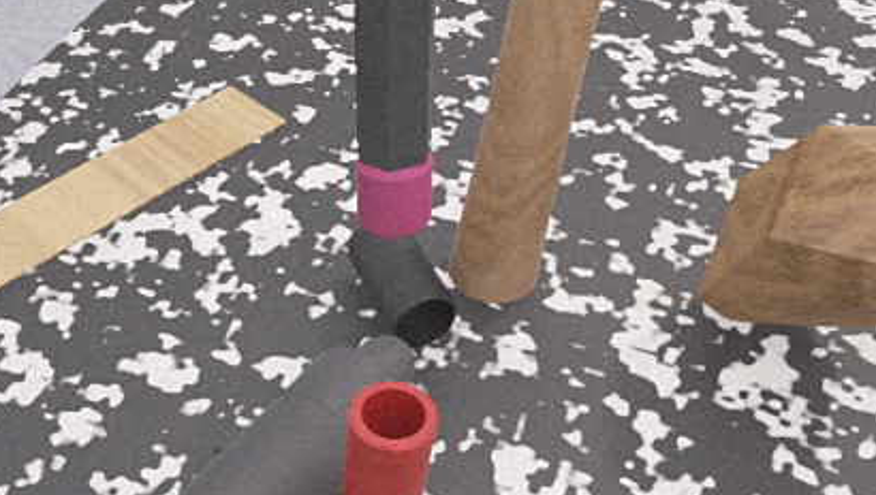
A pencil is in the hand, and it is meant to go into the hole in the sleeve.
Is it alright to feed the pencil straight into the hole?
Not yet. Swing the pencil's top 5° right and 7° towards the camera, pivoting on its leading end. Move the pencil 0.30 cm right and 0.26 cm away from the camera. Then push it straight in.
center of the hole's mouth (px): (393, 413)
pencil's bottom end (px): (394, 223)
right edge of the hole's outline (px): (426, 417)
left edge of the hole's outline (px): (361, 409)
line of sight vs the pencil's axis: 58°
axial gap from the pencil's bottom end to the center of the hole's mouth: 3.74 cm
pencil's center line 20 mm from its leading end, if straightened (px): (412, 56)
